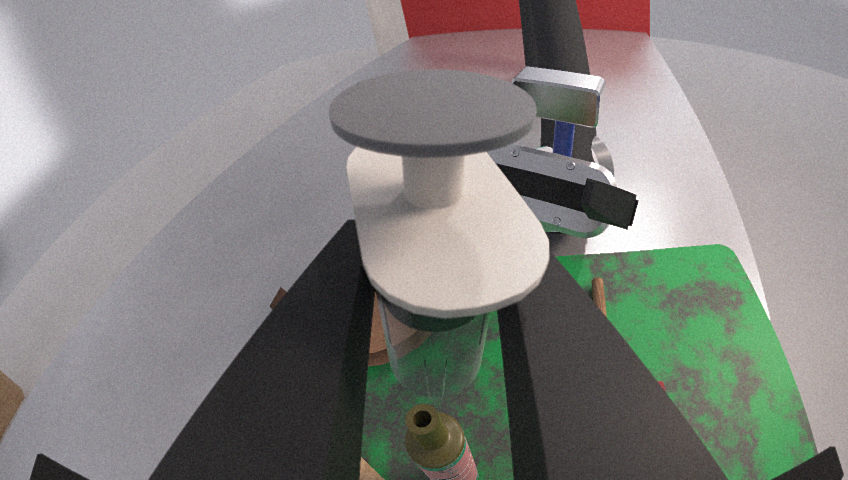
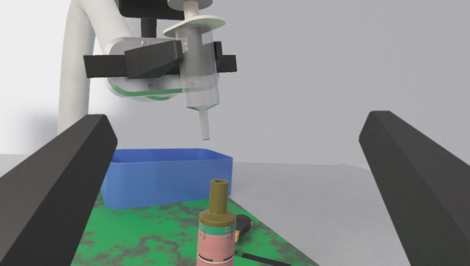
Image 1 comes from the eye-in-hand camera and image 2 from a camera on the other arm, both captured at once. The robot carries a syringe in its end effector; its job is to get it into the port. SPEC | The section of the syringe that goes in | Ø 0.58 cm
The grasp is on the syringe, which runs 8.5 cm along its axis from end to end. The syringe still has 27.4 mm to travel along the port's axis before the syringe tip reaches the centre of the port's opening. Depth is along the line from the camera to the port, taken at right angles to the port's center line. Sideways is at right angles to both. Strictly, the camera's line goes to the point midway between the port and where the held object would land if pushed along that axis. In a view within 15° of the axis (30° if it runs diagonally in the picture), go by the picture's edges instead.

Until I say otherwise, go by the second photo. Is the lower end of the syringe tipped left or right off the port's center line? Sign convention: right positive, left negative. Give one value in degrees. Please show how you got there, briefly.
Lower end at (206, 139)
50 mm back along its center line: (197, 60)
If it were straight, that would be at (210, 61)
The difference has a component of 13.1 px left
At about 1.61 px/mm, that's 13.1 / 1.61 = 8.1 mm
Its upper end leans asin(8.1 / 50) = 9° that way, so its lower end points right
=> 9

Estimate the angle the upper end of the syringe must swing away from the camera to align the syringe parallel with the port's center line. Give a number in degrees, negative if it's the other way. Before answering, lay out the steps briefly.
If it were straight, the syringe would be seen about 85° from end-on
It's seen about 81° from end-on
Its upper end leans 85 - 81 = 4° towards the camera, so its lower end points away from the camera
=> 4

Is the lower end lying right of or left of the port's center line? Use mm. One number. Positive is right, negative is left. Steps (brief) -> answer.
Lower end at (206, 139), port at (219, 181)
Gap along the axis ≈ 27.4 mm
Pushed straight in, it lands at (204, 181)
Its miss has a component of 15.8 px left
Scale that way ≈ 1.52 px/mm
Offset = 15.8 / 1.52 = 10.4 mm
=> -10.4

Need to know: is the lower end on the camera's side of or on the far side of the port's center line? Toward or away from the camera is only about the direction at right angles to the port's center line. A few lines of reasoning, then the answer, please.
The second photo: lower end at (206, 139), port at (219, 181)
The first photo: lower end at (435, 393), port at (422, 418)
Let g be the gap along the axis, d the offset away from the second photo's camera, and s the offset to the right in the second photo
s ≈ -10.4 mm
In the second photo it looks 26.1 mm out along the axis: 0.97 g + 0.25 d + 0.01 s = 26.1
In the first photo it looks 7.1 mm across the axis (right is positive): -0.82 d - 0.58 s = 7.1
Solving: g = 27.4 mm, d = -1.3 mm
=> Camera's side
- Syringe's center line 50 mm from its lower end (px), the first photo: (434, 280)
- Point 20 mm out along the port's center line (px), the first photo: (409, 396)
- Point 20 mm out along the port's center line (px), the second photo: (221, 151)
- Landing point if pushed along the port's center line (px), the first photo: (449, 425)

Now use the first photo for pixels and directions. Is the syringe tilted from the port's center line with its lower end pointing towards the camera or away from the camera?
Away

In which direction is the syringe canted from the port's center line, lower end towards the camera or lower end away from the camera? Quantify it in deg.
Away, 5 deg
